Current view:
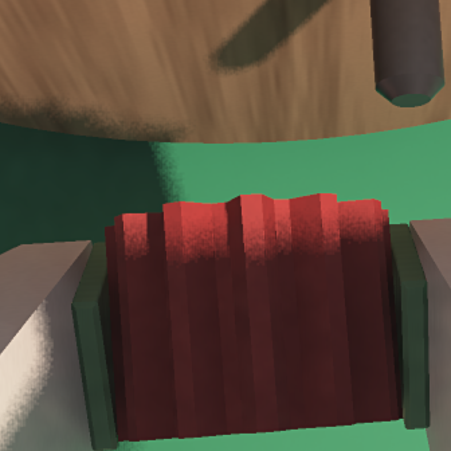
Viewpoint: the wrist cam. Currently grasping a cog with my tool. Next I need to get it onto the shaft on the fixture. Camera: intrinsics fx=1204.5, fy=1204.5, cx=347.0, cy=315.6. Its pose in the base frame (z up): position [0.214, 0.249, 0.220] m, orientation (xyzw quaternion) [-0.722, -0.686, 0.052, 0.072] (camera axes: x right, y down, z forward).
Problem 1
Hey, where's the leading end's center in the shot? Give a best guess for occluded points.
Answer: (247, 219)

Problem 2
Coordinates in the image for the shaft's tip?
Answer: (411, 100)

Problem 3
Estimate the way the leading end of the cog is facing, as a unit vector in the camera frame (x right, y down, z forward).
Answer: [-0.08, -0.99, 0.07]

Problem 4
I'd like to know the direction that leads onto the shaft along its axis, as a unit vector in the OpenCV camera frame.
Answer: [-0.05, -0.98, 0.17]

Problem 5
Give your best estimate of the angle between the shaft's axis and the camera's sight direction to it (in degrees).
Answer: 70 degrees

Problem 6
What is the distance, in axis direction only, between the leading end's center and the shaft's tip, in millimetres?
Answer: 14.7 mm

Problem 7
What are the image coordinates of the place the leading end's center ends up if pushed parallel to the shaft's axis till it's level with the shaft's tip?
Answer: (242, 77)

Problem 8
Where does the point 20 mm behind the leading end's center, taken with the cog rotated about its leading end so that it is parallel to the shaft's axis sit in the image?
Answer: (256, 422)

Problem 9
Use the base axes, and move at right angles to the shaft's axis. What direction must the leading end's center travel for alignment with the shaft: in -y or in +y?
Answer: +y

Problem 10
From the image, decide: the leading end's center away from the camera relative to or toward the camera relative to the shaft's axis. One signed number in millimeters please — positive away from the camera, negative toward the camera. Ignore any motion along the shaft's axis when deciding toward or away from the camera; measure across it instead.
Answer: -9.3

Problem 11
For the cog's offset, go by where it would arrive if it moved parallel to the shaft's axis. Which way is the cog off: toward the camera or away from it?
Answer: Toward the camera, 9.3 mm.

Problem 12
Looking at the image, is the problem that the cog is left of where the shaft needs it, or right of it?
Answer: It's left of it.

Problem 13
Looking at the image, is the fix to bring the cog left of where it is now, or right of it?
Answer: The fix is to bring it right.

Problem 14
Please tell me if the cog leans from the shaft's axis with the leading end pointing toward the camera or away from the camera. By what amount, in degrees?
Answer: Toward, 6 degrees

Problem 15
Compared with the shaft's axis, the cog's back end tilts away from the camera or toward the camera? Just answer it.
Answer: Away

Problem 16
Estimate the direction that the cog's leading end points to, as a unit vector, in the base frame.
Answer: [-0.99, -0.03, 0.10]

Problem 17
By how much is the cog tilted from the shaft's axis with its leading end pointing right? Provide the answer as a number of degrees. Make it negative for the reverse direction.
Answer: -1

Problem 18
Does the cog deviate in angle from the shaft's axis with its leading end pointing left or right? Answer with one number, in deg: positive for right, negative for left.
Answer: -1

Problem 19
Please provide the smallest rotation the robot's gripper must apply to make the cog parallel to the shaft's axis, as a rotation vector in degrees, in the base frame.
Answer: [0, -6, -2]

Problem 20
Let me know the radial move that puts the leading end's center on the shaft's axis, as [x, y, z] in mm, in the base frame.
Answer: [0.0, 17.7, -8.8]
